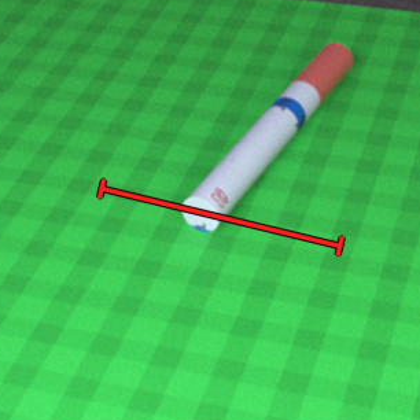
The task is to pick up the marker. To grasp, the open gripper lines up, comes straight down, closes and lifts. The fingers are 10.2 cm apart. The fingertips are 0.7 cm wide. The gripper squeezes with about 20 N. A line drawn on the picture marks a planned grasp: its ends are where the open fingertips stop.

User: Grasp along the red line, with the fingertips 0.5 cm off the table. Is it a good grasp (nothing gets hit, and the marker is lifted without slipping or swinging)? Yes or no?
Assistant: Yes
